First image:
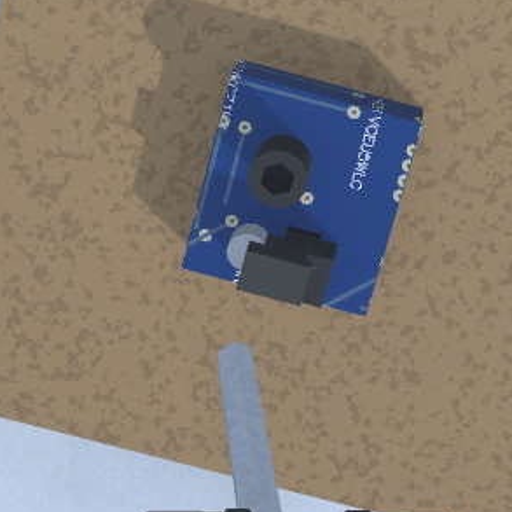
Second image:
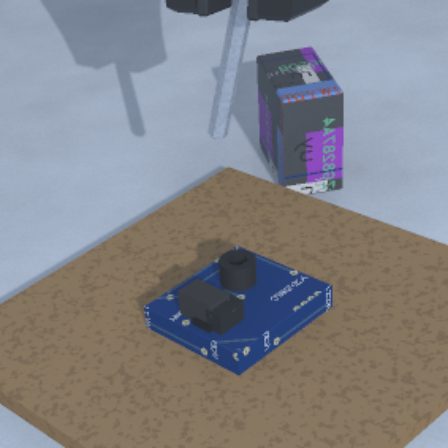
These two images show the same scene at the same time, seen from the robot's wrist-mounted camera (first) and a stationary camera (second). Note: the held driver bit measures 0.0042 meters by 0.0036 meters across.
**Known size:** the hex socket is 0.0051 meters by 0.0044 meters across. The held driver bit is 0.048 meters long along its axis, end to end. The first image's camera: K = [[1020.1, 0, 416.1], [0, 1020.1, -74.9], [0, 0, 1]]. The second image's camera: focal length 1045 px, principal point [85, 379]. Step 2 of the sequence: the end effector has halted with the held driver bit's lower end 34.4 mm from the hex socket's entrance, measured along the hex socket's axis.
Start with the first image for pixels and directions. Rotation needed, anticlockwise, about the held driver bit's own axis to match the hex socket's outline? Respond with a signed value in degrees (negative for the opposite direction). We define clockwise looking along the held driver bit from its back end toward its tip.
-15

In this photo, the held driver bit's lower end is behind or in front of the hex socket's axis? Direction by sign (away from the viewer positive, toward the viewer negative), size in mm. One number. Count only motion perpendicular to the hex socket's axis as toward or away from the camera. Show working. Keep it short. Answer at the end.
The first image: tip at [234, 356], hex socket at [277, 179]
The second image: tip at [217, 134], hex socket at [237, 259]
Let g be the gap along the axis, d the offset away from the first image's camera, and s the offset to the right in the first image
s ≈ 1.8 mm
In the first image it looks 19.4 mm out along the axis: 0.42 g + 0.91 d - 0.01 s = 19.4
In the second image it looks 26.2 mm out along the axis: 0.84 g - 0.38 d - 0.4 s = 26.2
Solving: g = 34.5 mm, d = 5.4 mm
So: 5.4

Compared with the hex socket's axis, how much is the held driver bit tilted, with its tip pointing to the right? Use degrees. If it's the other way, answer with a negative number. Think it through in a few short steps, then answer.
Tip at [234, 356]
20 mm back along its center line: [256, 494]
If it were straight, that would be at [193, 486]
The difference has a component of 62.4 px to the right
At about 10.93 px/mm, that's 62.4 / 10.93 = 5.7 mm
Its back end leans asin(5.7 / 20) = 17° that way, so its tip points to the left
So: -17

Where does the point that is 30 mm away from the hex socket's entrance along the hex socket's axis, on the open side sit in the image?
[239, 289]

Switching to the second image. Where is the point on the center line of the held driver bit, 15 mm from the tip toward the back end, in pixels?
[229, 72]

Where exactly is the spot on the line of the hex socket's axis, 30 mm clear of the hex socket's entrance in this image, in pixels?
[230, 141]

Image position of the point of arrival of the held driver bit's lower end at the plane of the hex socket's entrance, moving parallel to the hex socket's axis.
[226, 272]

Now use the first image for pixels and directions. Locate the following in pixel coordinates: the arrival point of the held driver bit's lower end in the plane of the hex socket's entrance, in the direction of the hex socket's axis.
[278, 215]

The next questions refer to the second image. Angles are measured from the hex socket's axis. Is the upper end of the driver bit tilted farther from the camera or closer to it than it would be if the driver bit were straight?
closer

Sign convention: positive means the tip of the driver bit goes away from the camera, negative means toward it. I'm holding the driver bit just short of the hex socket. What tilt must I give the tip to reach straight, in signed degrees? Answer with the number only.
-11
